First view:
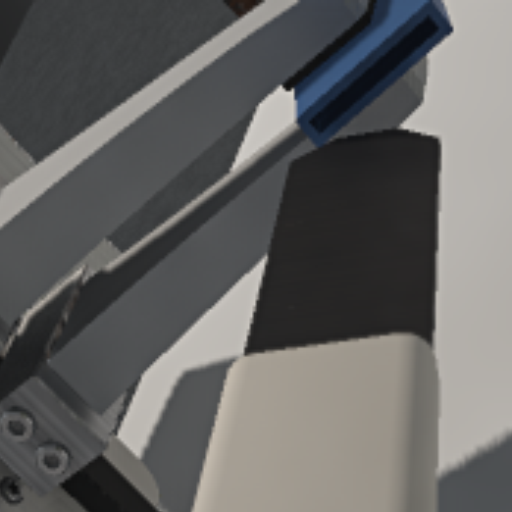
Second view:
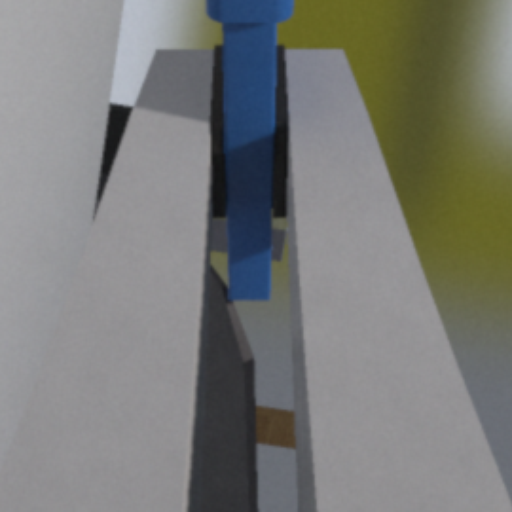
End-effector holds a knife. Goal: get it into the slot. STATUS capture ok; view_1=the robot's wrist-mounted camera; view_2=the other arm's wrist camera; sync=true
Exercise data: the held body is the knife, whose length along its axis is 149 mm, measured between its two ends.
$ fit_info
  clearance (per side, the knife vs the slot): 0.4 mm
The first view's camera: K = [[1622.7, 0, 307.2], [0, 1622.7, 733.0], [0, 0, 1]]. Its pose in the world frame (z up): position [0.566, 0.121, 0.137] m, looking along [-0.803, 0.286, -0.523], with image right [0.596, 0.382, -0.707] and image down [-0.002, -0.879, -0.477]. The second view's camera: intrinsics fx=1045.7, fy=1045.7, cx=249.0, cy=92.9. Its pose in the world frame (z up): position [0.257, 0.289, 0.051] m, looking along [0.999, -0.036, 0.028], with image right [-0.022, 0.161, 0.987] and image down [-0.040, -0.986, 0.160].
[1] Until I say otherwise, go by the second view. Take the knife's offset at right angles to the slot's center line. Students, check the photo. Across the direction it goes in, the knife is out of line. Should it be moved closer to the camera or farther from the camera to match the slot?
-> Farther
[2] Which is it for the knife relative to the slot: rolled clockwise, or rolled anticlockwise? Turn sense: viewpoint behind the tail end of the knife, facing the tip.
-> Clockwise
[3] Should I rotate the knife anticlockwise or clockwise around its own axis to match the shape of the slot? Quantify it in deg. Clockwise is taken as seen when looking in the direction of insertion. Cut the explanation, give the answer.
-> 30° anticlockwise
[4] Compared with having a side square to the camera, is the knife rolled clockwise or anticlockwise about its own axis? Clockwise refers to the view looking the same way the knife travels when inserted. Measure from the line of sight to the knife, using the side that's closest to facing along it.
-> Clockwise
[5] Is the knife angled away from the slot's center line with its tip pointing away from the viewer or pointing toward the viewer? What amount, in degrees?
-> 6° away
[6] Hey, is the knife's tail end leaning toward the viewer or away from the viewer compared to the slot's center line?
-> Toward
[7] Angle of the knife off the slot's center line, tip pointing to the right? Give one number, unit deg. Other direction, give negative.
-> -1
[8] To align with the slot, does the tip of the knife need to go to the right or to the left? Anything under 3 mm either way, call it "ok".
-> Right
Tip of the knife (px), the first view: (368, 135)
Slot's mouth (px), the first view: (373, 76)
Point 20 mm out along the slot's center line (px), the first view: (380, 116)
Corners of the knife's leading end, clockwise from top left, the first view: (337, 137), (398, 127), (399, 133), (338, 143)
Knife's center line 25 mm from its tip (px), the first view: (358, 202)
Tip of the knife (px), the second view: (208, 265)
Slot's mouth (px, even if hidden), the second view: (249, 224)
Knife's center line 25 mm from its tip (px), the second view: (215, 385)
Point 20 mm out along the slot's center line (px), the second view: (249, 313)
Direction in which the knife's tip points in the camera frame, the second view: [-0.02, -0.79, -0.61]
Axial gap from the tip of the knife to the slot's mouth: 2 mm
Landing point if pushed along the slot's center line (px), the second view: (208, 256)
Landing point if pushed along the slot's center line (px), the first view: (367, 132)
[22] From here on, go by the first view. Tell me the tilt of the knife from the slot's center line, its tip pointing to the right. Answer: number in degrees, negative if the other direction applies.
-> 5
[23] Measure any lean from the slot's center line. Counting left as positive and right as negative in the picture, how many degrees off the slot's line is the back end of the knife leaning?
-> 5°
